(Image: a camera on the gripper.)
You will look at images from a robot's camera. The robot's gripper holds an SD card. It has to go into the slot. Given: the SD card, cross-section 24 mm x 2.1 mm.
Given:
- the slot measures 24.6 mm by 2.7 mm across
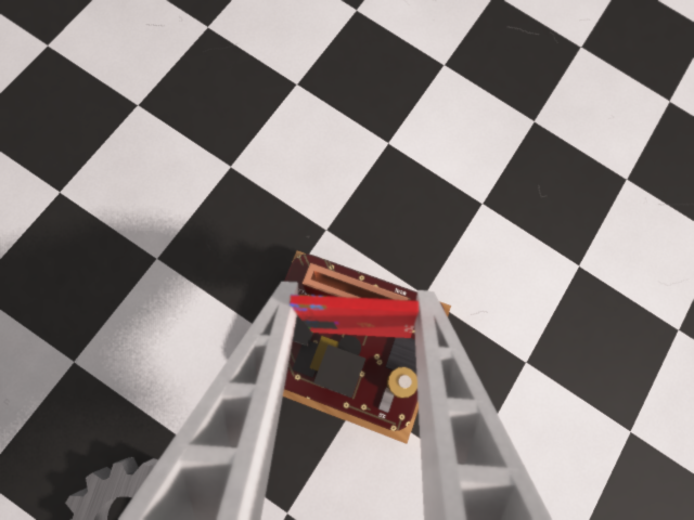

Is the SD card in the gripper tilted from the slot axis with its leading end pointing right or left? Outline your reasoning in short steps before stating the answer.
Leading end at (361, 331)
30 mm back along its center line: (354, 305)
If it were straight, that would be at (364, 308)
The difference has a component of 10.5 px left
At about 5.3 px/mm, that's 10.5 / 5.3 = 2.0 mm
Its tail end leans asin(2.0 / 30) = 4° that way, so its leading end points right
=> right
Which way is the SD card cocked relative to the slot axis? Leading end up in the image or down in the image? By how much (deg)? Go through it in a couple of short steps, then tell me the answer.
Leading end at (361, 331)
30 mm back along its center line: (354, 305)
If it were straight, that would be at (364, 308)
The difference has a component of 3.9 px up in the image
At about 5.22 px/mm, that's 3.9 / 5.22 = 0.7 mm
Its tail end leans asin(0.7 / 30) = 1° that way, so its leading end points down in the image
=> down, 1°
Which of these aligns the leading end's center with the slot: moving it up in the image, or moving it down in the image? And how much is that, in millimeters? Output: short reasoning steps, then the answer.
Leading end at (361, 331), slot at (355, 290)
Gap along the axis ≈ 8.5 mm
Pushed straight in, it lands at (360, 335)
Its miss has a component of 45.2 px down in the image
Scale that way ≈ 3.74 px/mm
Offset = 45.2 / 3.74 = 12.1 mm
=> up, 12.1 mm
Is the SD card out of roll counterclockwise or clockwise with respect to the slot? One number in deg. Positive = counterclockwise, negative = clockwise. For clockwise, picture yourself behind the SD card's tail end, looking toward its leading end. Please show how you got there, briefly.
Across its leading end, its midline runs from (312, 328) to (410, 333)
Matched to the slot, that would run from (315, 314) to (408, 347)
So it's rolled about 16° counterclockwise
=> 16
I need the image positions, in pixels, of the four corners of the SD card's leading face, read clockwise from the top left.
(313, 324), (410, 329), (410, 338), (312, 332)
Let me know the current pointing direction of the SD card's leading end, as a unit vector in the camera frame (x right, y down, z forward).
[0.08, 0.29, 0.95]
